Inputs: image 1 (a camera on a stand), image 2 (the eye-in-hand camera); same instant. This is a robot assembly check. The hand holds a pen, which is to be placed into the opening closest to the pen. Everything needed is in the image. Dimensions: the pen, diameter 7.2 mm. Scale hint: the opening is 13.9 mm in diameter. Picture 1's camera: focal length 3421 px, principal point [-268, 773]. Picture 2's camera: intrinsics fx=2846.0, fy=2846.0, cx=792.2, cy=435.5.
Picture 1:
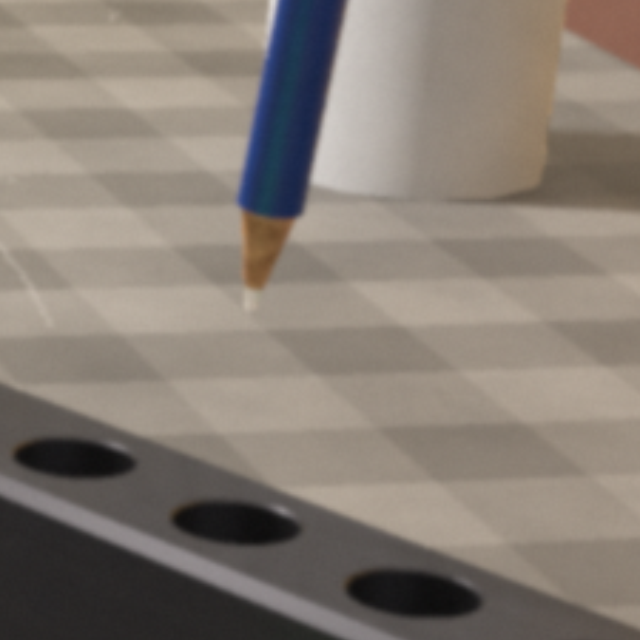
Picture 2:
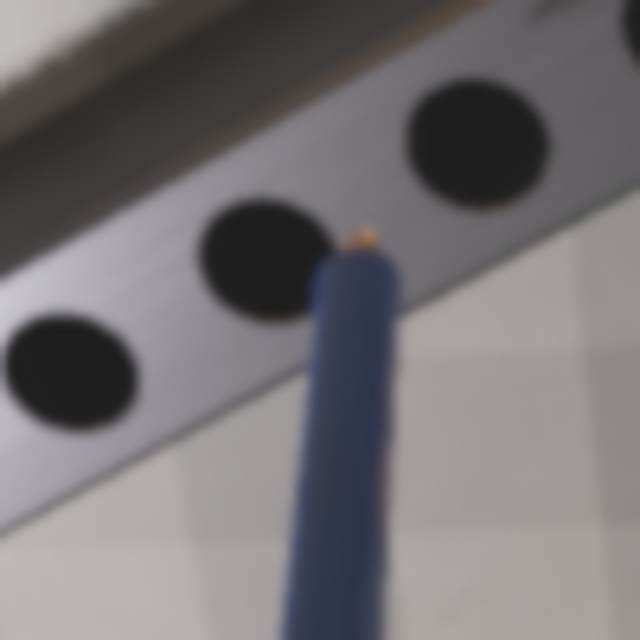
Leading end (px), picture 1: [248, 312]
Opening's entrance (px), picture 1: [236, 521]
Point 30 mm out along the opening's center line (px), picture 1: [264, 250]
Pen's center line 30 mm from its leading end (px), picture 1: [303, 42]
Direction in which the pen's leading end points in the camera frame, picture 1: [-0.11, 0.86, 0.50]
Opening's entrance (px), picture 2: [477, 145]
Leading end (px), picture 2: [364, 229]
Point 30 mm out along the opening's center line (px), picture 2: [443, 293]
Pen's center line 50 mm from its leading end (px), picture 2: [343, 495]
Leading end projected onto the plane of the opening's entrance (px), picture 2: [393, 130]
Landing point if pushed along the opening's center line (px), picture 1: [229, 496]

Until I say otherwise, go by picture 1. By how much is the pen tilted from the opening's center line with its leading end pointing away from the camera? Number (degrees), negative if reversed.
4.6

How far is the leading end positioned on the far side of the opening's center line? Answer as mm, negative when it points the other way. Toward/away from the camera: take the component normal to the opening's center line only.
8

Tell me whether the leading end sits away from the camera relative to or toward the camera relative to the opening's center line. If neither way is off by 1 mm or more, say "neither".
Away
